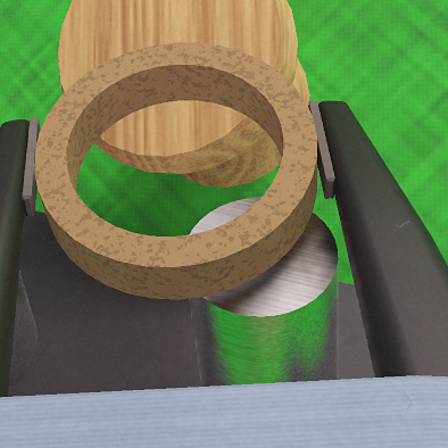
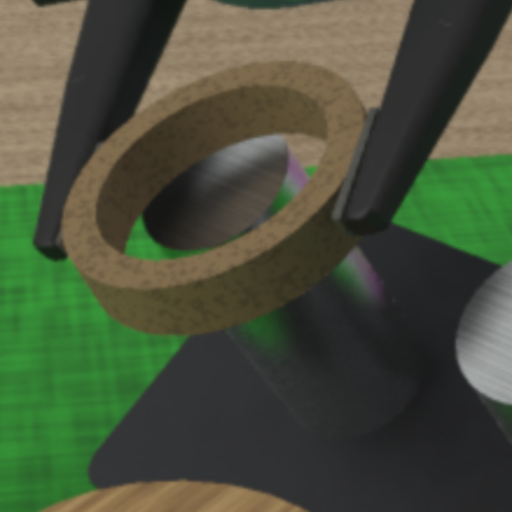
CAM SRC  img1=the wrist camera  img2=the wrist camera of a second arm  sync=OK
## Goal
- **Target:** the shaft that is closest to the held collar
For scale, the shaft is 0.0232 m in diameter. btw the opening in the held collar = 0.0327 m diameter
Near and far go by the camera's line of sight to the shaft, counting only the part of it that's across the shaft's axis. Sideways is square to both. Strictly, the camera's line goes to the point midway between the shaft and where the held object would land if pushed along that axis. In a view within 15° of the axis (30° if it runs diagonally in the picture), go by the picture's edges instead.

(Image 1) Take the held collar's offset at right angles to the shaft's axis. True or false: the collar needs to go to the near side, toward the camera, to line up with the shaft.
True

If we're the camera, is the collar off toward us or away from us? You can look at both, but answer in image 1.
away from us

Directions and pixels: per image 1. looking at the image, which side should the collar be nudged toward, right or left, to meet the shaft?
right

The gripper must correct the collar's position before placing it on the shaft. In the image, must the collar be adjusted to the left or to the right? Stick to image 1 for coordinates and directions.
To the right

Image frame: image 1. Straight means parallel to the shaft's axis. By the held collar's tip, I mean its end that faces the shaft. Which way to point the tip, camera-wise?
Toward the camera.

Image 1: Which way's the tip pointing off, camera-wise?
Away from the camera.

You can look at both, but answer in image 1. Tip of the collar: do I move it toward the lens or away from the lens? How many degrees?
Toward the lens, 8°
